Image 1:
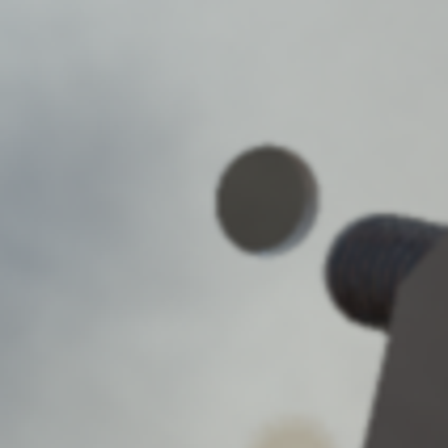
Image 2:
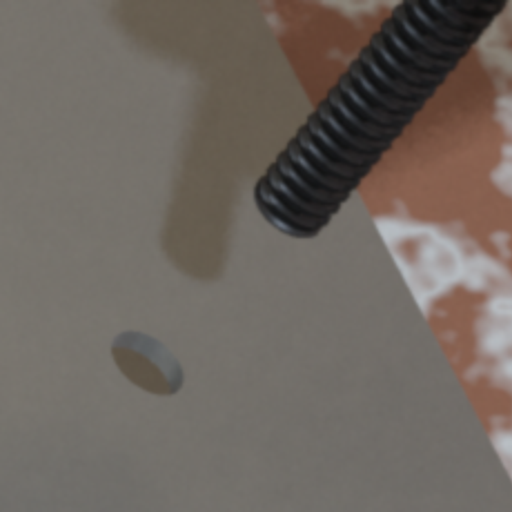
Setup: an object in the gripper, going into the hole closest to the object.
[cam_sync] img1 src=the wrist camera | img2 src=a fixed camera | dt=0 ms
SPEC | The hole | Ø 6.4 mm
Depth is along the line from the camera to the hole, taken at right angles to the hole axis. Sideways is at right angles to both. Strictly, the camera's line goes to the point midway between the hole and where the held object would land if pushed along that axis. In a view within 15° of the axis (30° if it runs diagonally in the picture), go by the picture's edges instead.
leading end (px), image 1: (374, 269)
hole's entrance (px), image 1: (267, 201)
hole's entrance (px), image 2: (147, 362)
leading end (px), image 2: (285, 210)
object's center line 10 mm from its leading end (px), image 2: (364, 112)
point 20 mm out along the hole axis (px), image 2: (292, 181)
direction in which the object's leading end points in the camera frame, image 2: [-0.41, 0.57, 0.71]
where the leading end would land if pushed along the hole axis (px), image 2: (168, 357)
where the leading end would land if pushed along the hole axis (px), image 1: (248, 239)
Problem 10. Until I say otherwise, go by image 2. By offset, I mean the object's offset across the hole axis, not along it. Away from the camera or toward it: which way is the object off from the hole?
away
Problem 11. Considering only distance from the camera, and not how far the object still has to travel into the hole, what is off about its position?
It is too far from the camera
